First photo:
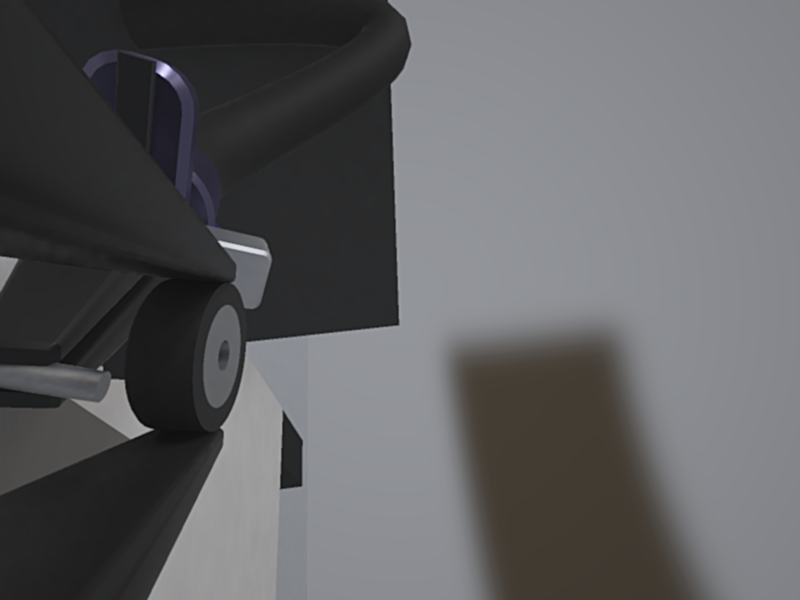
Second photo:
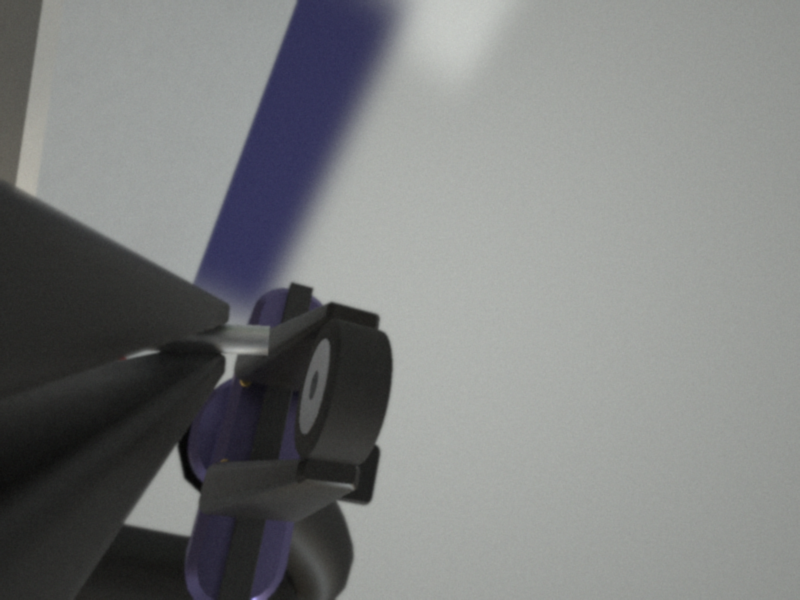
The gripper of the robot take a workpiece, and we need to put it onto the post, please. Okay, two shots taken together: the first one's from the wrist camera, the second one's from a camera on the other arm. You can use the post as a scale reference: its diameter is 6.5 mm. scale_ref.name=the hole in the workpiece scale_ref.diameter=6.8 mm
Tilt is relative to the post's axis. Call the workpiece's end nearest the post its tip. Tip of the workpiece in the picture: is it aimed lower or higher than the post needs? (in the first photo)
lower

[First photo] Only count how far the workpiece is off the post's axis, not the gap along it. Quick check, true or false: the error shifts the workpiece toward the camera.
True

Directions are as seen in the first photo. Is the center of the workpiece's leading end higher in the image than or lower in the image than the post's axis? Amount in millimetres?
higher, 9 mm

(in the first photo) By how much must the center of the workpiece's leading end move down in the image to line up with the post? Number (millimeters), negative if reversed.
9

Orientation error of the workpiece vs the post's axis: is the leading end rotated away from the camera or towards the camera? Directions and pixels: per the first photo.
away
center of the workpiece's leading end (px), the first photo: (164, 352)
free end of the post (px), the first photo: (103, 387)
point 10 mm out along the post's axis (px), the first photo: (153, 395)
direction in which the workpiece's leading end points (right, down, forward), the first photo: [-1.00, -0.07, -0.05]
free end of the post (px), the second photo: (268, 340)
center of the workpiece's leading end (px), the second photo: (313, 385)
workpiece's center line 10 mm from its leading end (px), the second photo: (355, 393)
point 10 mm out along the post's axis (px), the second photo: (313, 342)
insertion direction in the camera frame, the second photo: [-0.96, -0.07, -0.27]
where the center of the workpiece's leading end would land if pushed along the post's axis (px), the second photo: (265, 384)
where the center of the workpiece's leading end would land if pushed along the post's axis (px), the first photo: (111, 342)

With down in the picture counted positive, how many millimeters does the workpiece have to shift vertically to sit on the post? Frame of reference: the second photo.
-10 mm

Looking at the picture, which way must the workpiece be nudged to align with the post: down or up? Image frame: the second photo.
Up
